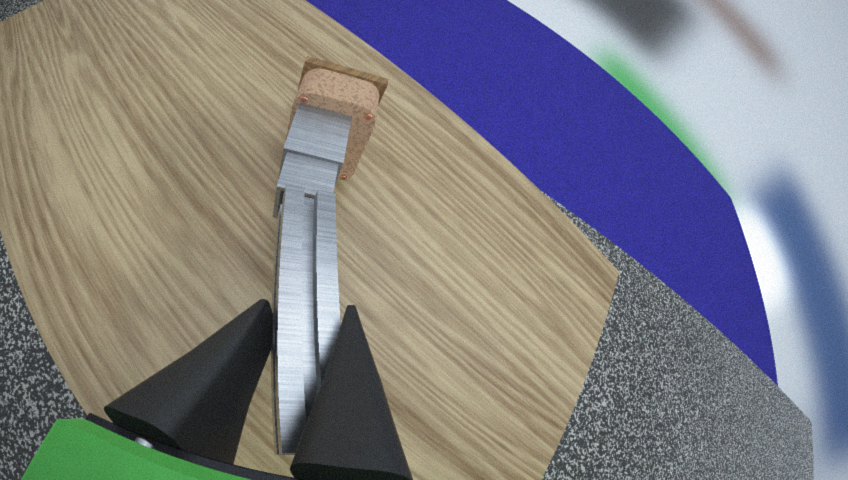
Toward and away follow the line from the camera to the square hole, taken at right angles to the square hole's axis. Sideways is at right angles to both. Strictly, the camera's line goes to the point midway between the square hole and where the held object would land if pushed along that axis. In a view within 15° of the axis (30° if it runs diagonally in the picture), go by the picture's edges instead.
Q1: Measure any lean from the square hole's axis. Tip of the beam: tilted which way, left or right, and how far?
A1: 7° to the left

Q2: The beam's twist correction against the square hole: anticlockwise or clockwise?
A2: The twist correction is anticlockwise.

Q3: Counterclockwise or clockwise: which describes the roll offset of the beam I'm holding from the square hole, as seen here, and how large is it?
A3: Clockwise, 4°.

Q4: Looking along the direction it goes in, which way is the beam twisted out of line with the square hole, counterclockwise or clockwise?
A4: It's twisted 4° clockwise out of line.

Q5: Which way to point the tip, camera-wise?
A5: Toward the camera.

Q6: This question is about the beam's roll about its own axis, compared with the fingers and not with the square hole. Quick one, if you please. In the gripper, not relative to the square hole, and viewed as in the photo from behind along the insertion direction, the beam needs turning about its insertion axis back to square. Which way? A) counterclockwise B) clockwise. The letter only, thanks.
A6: A

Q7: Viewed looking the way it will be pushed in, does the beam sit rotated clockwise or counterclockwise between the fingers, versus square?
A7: clockwise

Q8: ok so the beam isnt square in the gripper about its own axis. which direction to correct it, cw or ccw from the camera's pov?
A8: ccw

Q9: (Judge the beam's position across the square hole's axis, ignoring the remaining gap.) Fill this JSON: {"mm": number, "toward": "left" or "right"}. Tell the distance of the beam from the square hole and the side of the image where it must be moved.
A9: {"mm": 2, "toward": "left"}

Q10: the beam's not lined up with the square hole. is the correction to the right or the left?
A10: to the left

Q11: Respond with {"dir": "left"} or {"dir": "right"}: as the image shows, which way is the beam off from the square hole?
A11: {"dir": "right"}

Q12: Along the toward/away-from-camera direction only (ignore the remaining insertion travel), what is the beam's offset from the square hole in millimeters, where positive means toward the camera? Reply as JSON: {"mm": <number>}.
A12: {"mm": 19}

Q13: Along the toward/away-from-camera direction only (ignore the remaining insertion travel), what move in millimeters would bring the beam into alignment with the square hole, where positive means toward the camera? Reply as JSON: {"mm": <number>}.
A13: {"mm": -19}

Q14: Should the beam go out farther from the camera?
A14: Yes
